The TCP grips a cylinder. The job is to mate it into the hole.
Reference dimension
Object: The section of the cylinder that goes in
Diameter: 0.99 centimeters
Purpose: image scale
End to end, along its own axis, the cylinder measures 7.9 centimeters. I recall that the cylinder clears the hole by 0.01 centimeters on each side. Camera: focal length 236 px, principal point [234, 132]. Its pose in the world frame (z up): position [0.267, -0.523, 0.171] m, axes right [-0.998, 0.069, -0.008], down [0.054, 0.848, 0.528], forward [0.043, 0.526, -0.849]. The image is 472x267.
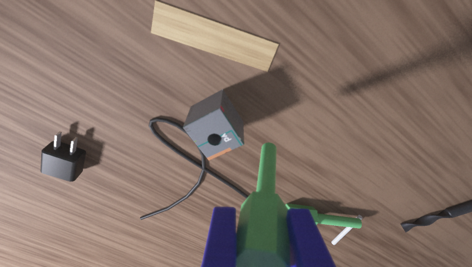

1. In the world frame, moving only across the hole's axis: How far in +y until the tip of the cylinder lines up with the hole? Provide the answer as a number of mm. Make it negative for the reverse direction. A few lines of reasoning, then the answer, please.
Move right ≈ -37.0 mm, along [-1.00, 0.03, 0.00]
Move away from the camera ≈ -1.9 mm, along [0.03, 1.00, 0.00]
y: -37.0 × 0.03 + -1.9 × 1.0 = -3.0 mm
Final answer: -3.0

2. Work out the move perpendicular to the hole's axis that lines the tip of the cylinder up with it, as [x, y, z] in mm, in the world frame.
[36.9, -3.1, 0.0]

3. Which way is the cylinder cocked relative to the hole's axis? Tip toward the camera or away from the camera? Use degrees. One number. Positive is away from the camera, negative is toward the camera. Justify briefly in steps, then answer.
If it were straight, the cylinder would be seen about 37° from end-on
It's seen about 35° from end-on
Its tail end leans 37 - 35 = 2° toward the camera, so its tip points away from the camera
Final answer: 2

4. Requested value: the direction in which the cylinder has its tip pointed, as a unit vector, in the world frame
[-0.16, 0.02, -0.99]

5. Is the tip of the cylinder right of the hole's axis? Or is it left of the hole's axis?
Right

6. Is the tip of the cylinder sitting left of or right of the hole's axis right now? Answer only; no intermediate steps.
Right

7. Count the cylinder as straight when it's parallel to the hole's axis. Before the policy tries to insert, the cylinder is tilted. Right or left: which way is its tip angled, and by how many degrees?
Right, 9 degrees

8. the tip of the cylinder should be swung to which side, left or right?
left

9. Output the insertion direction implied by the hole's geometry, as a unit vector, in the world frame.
[0.00, 0.00, -1.00]

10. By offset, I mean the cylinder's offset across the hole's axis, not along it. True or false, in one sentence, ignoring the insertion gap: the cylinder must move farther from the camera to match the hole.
False, it must not move farther from the camera.

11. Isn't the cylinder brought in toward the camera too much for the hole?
No

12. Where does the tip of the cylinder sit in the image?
[269, 148]

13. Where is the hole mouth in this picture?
[214, 139]

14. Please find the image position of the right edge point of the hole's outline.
[221, 139]

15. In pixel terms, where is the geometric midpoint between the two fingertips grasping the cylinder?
[260, 224]

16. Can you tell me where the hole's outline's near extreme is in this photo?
[214, 133]

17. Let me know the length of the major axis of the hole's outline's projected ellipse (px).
15 px

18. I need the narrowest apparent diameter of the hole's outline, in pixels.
12 px

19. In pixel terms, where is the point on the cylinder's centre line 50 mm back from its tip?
[264, 207]

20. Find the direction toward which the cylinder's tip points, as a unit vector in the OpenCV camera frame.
[0.17, -0.51, 0.84]

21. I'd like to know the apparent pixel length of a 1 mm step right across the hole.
1.4

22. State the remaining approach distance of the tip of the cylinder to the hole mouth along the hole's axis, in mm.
9.6 mm

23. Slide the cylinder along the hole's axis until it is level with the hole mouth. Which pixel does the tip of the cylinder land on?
[267, 140]
